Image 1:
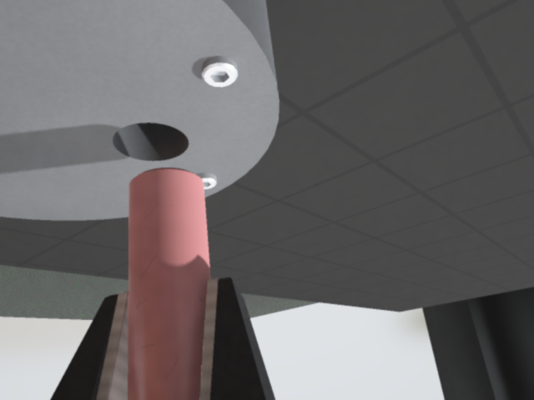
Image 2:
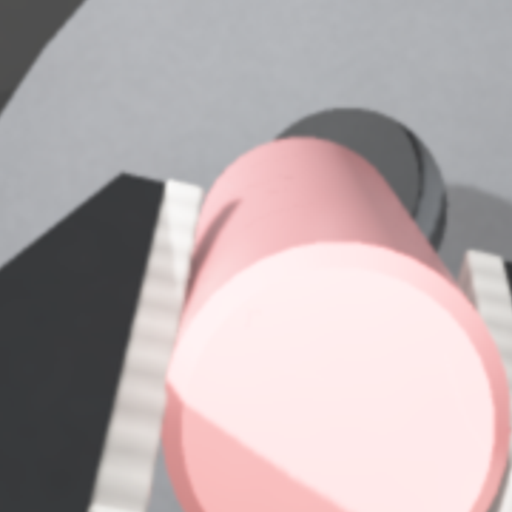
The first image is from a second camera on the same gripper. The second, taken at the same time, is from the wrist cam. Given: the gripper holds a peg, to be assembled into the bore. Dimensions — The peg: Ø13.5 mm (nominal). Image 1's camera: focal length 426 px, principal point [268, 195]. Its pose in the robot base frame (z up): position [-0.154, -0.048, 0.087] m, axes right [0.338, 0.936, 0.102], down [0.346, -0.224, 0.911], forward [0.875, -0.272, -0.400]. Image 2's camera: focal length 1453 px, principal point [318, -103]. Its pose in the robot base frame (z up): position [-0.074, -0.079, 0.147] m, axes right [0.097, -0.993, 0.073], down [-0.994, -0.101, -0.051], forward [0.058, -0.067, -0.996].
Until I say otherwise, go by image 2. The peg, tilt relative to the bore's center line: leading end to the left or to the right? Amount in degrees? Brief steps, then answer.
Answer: Leading end at [300, 240]
30 mm back along its center line: [324, 358]
If it were straight, that would be at [340, 363]
The difference has a component of 16.2 px to the left
At about 22.27 px/mm, that's 16.2 / 22.27 = 0.7 mm
Its back end leans asin(0.7 / 30) = 1° that way, so its leading end points to the right
=> right, 1°
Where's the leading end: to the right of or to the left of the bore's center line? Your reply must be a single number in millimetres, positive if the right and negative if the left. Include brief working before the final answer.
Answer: Leading end at [300, 240], bore at [347, 209]
Gap along the axis ≈ 10.0 mm
Pushed straight in, it lands at [292, 214]
Its miss has a component of 54.8 px to the left
Scale that way ≈ 13.79 px/mm
Offset = 54.8 / 13.79 = 4.0 mm
=> -4.0
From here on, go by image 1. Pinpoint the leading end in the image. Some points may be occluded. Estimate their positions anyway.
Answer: [166, 182]
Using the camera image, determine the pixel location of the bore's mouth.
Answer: [151, 143]
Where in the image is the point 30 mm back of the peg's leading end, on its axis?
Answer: [172, 351]
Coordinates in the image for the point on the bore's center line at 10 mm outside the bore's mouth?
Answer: [151, 188]
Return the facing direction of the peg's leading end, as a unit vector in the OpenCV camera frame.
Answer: [-0.13, -0.91, 0.40]
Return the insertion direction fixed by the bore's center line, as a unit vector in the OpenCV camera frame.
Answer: [-0.10, -0.91, 0.40]
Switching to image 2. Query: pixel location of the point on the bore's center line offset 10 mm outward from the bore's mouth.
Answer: [361, 234]
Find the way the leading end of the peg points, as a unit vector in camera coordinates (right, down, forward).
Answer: [-0.05, 0.06, 1.00]
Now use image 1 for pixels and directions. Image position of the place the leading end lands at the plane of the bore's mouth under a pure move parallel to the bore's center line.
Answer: [166, 136]
